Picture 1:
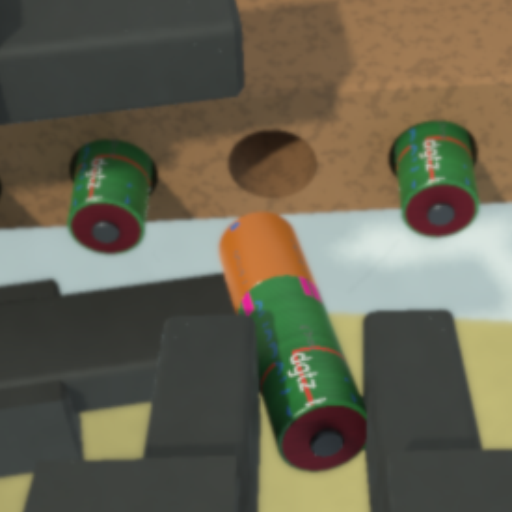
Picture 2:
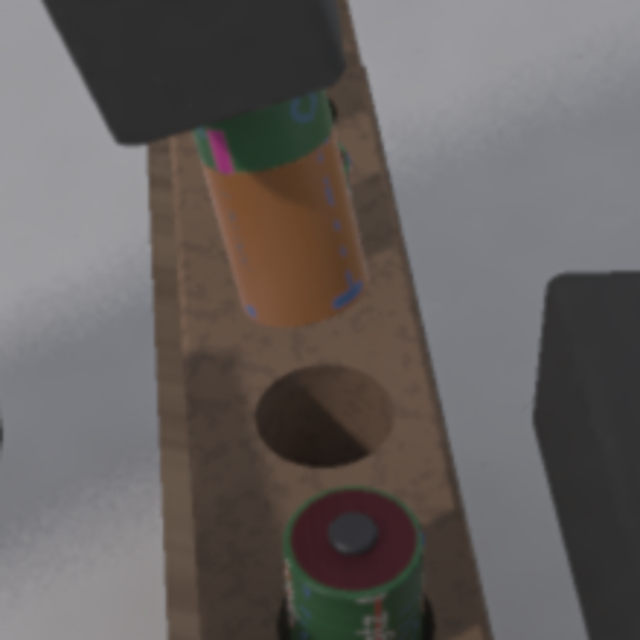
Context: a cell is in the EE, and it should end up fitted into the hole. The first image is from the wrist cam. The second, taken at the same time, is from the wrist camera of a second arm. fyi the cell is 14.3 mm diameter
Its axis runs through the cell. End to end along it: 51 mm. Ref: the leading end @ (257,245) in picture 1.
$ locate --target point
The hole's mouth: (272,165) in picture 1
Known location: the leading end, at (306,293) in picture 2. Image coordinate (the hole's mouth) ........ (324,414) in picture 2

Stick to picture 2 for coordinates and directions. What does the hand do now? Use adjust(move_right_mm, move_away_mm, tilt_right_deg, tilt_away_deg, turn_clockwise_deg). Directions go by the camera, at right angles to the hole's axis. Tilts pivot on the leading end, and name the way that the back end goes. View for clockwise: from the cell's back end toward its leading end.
adjust(1.4, 2.6, 10, -13, 0)
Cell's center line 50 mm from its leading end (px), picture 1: (325,439)
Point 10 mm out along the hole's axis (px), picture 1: (272,200)
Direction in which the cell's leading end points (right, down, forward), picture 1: [-0.23, -0.64, 0.74]
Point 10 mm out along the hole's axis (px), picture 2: (322,358)
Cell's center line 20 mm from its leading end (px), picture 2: (264,132)
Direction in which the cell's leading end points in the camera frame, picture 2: [0.24, 0.82, 0.52]
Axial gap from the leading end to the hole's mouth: 23.0 mm
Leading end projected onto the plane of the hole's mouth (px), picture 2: (314,431)
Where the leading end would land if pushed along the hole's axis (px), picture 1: (258,159)

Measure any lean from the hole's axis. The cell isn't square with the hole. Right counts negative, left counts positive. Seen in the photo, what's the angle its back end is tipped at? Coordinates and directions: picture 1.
-12°

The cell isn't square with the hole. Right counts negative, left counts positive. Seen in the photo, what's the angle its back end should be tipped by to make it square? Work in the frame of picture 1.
12°
